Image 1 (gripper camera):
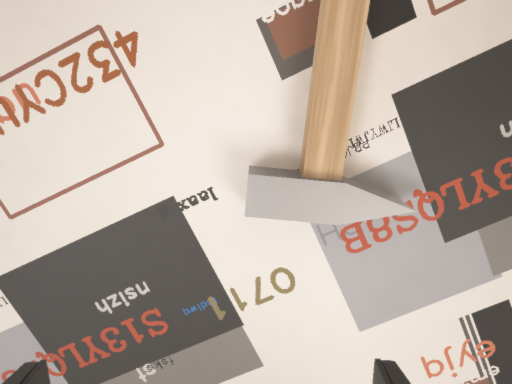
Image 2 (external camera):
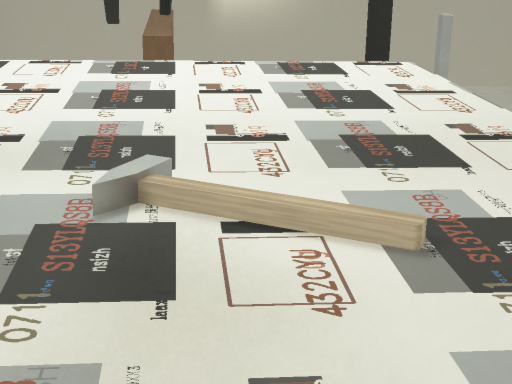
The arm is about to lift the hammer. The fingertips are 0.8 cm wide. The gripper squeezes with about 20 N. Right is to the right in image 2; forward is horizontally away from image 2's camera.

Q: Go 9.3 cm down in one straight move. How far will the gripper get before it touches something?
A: All the way
